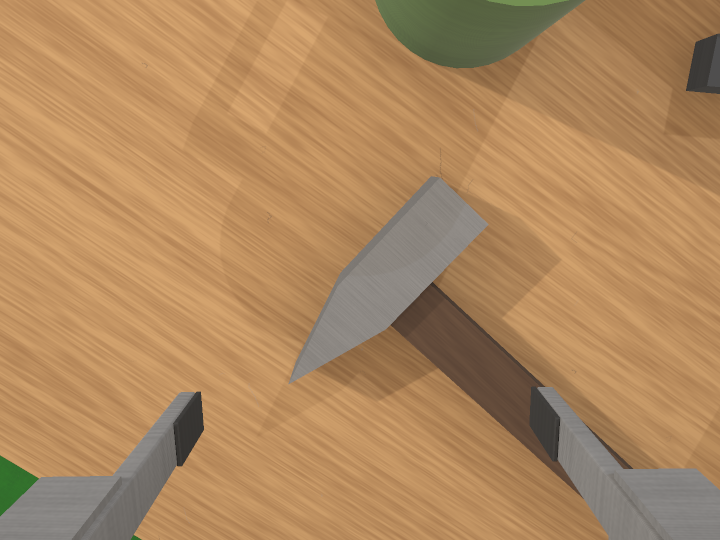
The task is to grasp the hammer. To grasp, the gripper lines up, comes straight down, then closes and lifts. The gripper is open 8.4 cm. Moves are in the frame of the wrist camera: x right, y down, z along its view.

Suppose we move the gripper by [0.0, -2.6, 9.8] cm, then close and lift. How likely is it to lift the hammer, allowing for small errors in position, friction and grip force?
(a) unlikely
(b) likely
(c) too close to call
c
